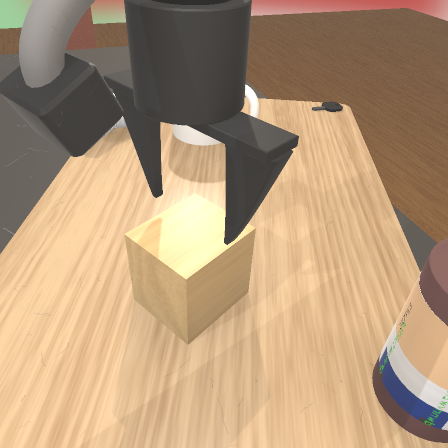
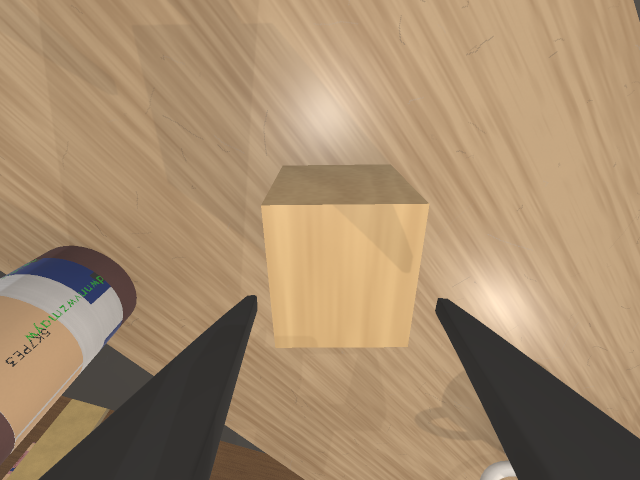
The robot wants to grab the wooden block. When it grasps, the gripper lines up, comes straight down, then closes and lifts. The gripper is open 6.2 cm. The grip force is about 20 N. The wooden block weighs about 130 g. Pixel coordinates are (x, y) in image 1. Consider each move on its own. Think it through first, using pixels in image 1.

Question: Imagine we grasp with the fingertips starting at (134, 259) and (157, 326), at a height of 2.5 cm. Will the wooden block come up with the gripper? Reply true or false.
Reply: Way in: clear.
The fingers overlap it by 3.7 cm from their tips.
They meet a corner or a slope.
That's too steep for friction to hold.
Answer: false

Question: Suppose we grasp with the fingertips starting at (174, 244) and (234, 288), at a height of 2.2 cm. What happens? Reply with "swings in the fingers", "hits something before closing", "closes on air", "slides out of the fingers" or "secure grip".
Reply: Way in: clear.
The fingers overlap it by 4.1 cm from their tips.
Width at the pads: 5.5 cm
Once gripped, the pads press on it head-on.
Weight: about 130 g
Center of mass: (191, 265), 1.2 cm horizontally from the middle of where it's gripped
The pads can hold that.
Answer: secure grip

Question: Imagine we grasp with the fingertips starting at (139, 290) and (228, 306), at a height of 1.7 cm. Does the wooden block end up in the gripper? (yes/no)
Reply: Way in: a finger hits the wooden block at (132, 237).
Answer: no

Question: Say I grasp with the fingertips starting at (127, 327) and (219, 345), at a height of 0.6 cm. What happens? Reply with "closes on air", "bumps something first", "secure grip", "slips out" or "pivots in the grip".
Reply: Way in: clear.
The fingers overlap it by 5.7 cm from their tips.
They meet a corner or a slope.
That's too steep for friction to hold.
Answer: slips out

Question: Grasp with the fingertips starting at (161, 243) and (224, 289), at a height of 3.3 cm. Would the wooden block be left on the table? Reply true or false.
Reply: Way in: clear.
The fingers overlap it by 2.9 cm from their tips.
Width at the pads: 5.5 cm
Once gripped, the pads press on it head-on.
Weight: about 130 g
Center of mass: (191, 265), 0.3 cm horizontally from the middle of where it's gripped
The pads can hold that.
Answer: false

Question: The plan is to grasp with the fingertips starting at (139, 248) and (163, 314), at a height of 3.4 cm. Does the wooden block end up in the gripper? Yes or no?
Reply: Way in: clear.
The fingers overlap it by 2.9 cm from their tips.
They only catch its edge, so the first finger pushes it aside.
Answer: No

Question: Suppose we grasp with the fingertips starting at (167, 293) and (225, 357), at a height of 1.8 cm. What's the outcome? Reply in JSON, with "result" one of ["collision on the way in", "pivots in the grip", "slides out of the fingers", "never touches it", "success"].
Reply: Way in: a finger hits the wooden block at (165, 242).
Answer: {"result": "collision on the way in"}

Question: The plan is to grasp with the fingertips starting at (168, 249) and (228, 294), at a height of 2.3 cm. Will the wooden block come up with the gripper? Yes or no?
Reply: Way in: clear.
The fingers overlap it by 4.0 cm from their tips.
Width at the pads: 5.5 cm
Once gripped, the pads press on it head-on.
Weight: about 130 g
Center of mass: (191, 265), 0.5 cm horizontally from the middle of where it's gripped
The pads can hold that.
Answer: Yes
